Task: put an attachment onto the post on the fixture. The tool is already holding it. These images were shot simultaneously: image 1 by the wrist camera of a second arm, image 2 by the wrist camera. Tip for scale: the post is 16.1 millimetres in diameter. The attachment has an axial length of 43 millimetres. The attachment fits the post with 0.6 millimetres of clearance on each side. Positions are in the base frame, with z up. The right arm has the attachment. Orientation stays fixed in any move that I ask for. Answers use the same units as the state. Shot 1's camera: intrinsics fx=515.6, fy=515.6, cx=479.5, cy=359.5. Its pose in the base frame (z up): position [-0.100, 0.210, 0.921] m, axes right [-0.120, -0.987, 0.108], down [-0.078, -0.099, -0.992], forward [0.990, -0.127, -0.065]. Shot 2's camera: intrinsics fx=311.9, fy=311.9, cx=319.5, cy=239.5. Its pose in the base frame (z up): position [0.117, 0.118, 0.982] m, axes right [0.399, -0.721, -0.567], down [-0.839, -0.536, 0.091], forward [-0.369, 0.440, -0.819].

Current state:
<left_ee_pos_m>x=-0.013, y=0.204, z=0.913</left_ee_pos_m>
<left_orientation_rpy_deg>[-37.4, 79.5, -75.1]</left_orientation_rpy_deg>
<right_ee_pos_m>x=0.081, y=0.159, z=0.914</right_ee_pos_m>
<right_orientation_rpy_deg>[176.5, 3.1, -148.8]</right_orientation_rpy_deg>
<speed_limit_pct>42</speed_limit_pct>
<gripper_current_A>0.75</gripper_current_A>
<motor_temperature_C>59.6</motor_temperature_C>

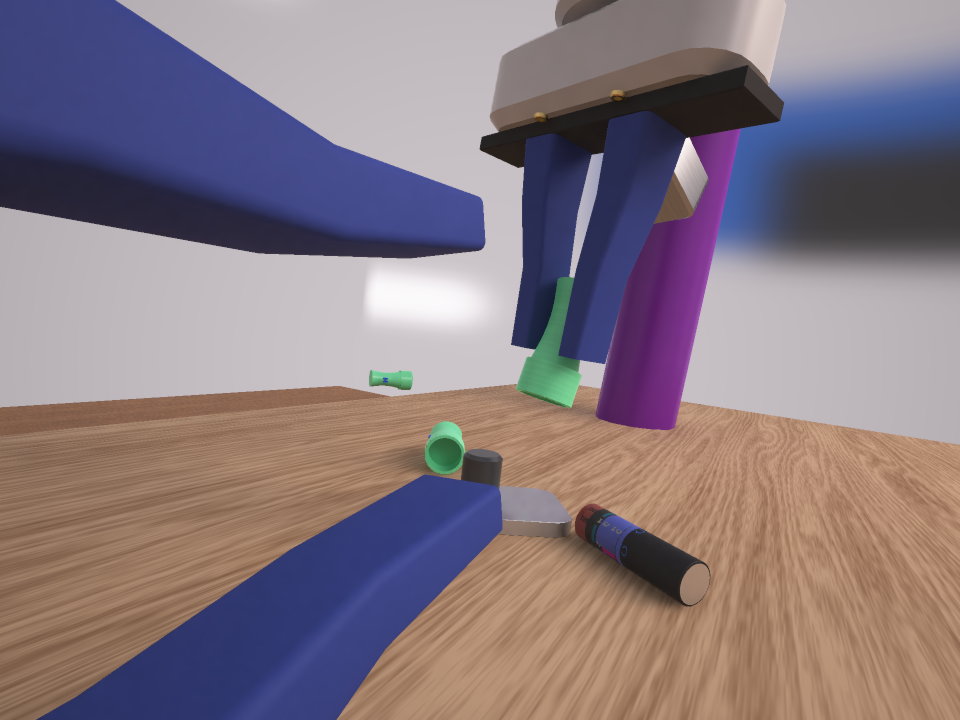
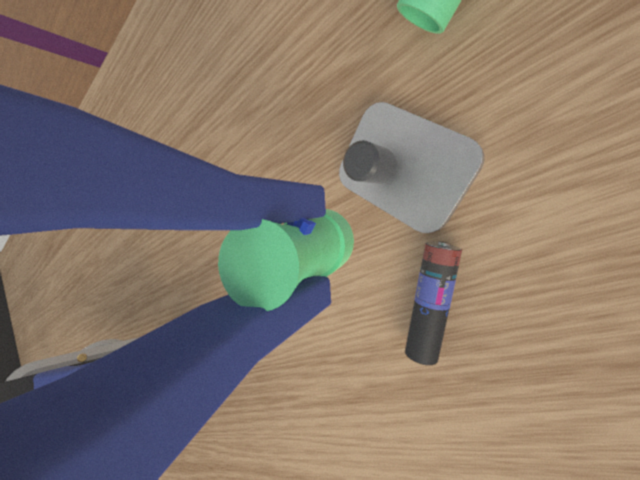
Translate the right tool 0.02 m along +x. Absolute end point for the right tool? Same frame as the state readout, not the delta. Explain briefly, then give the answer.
Now at x=0.081, y=0.159, z=0.914
Move by x=0.020, y=0.000, z=0.000
x: 0.081 + 0.020 = 0.101
y: 0.159 + 0.000 = 0.159
z: 0.914 + 0.000 = 0.914
Answer: x=0.101, y=0.159, z=0.914

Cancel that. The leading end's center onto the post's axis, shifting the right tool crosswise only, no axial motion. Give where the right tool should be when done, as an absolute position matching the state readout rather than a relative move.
x=0.106, y=0.174, z=0.914
